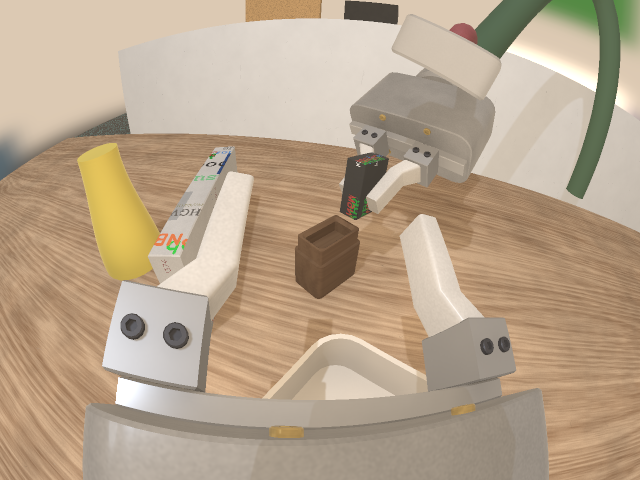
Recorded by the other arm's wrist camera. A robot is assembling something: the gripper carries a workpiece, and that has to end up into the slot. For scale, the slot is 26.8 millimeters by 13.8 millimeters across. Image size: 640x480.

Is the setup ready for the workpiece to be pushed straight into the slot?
No. Swing the workpiece's rear end 2° left and 5° toward the camera, pivoting on its bottom. Twist it 2° clockwise, as seen from its rear end. Shift the workpiece 16.9 mm left and 19.0 mm toward the camera. Then push it straight in.
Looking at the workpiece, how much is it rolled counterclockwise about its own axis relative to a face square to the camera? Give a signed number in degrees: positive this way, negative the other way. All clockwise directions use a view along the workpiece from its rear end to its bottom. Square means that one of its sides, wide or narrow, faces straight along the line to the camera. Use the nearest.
-31
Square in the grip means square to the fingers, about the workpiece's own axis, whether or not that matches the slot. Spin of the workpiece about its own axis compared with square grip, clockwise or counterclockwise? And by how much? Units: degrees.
0°
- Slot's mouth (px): (329,231)
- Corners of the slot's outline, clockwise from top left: (304,235), (336,218), (352,228), (321,247)
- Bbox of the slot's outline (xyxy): [304, 218, 352, 247]
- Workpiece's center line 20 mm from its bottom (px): (365,181)
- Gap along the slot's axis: 5.6 mm
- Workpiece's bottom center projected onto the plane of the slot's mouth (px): (358,217)
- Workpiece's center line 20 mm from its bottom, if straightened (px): (363,182)
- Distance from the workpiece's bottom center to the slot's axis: 25.5 mm
